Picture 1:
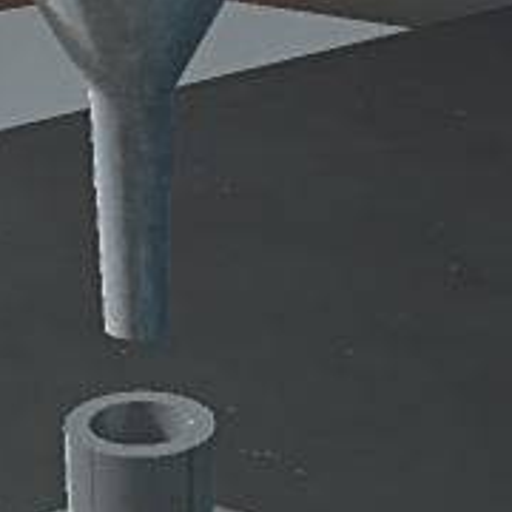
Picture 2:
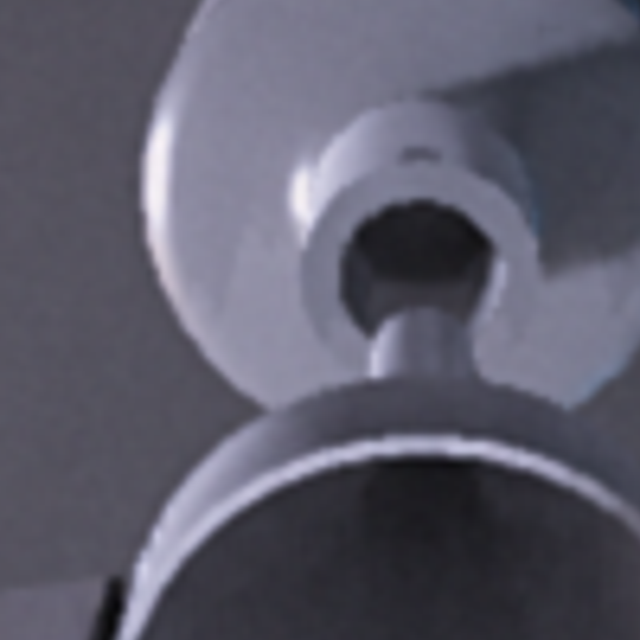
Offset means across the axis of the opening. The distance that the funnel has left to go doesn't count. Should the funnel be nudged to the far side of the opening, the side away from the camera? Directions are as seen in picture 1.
Yes
